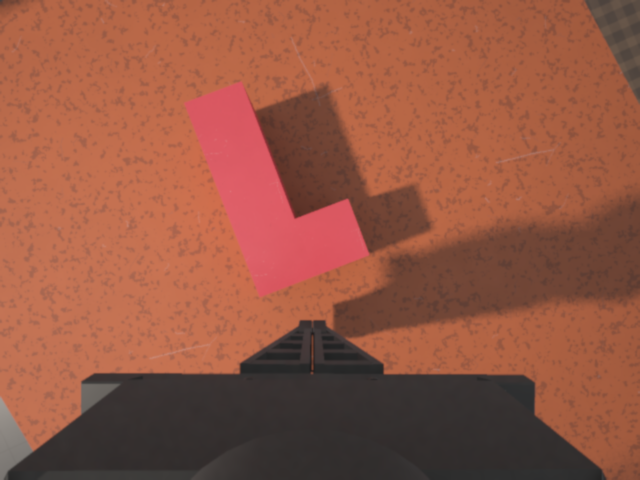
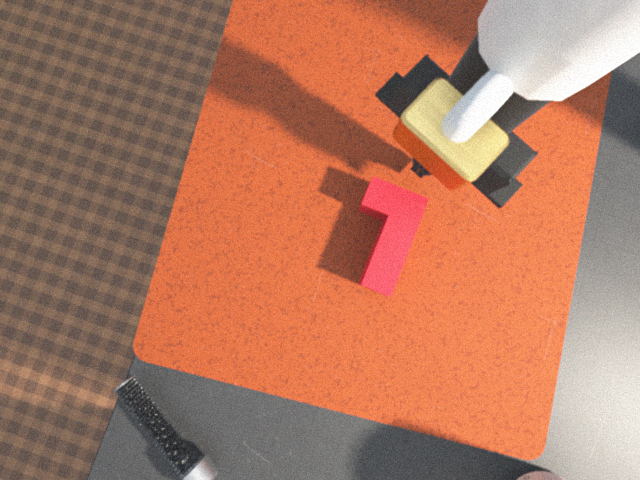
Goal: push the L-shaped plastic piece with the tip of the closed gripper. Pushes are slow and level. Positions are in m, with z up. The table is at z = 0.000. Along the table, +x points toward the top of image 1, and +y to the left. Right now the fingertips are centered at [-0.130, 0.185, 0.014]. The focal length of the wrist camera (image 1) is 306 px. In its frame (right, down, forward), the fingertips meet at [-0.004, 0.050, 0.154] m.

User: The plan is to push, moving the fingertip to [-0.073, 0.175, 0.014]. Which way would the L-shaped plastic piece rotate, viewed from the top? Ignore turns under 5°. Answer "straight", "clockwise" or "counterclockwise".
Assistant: counterclockwise

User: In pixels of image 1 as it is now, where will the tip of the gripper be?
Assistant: [333, 225]
